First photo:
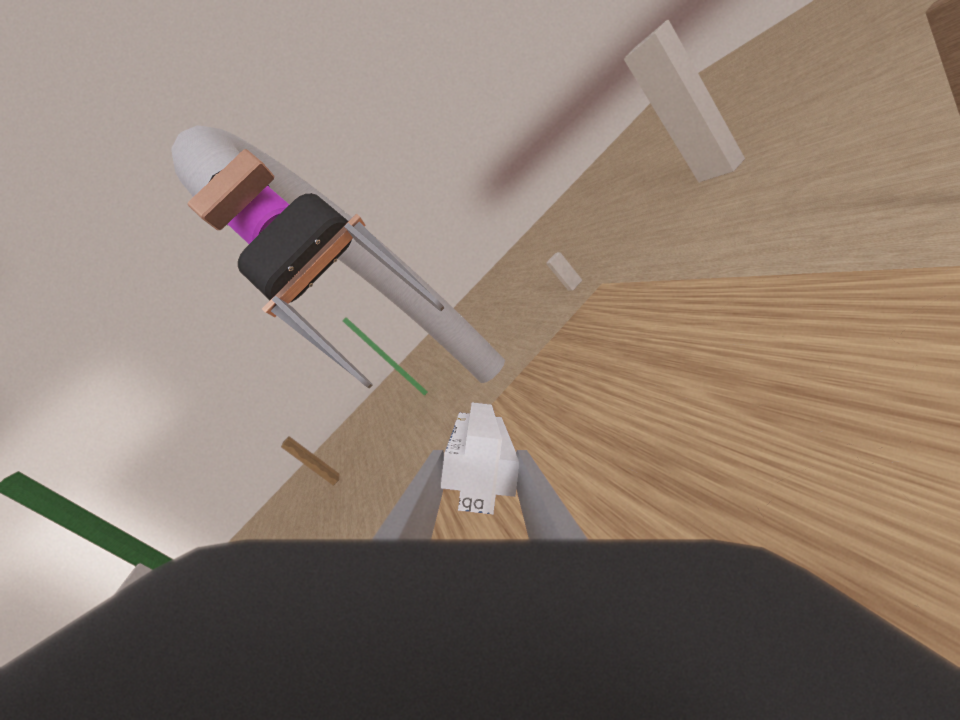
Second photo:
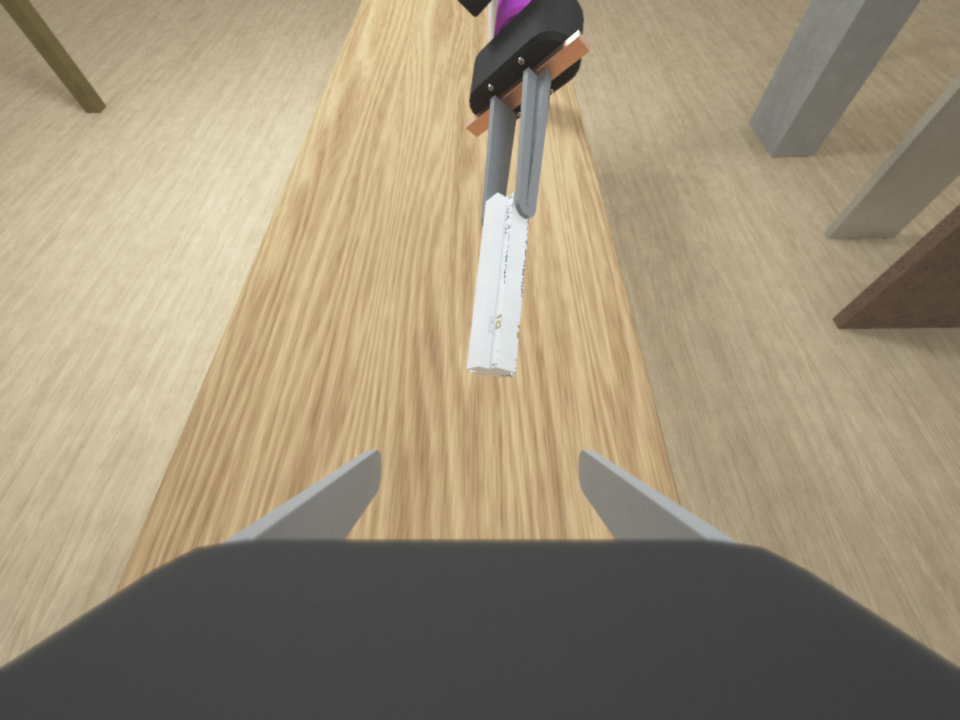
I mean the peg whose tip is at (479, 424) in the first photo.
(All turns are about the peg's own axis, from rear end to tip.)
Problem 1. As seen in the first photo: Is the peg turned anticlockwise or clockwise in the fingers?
Clockwise
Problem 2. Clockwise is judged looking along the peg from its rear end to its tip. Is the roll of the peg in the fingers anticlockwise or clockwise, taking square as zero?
Clockwise
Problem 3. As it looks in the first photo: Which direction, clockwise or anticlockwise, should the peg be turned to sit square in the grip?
Anticlockwise
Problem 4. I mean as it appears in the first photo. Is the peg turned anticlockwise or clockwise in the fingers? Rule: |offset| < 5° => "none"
Clockwise
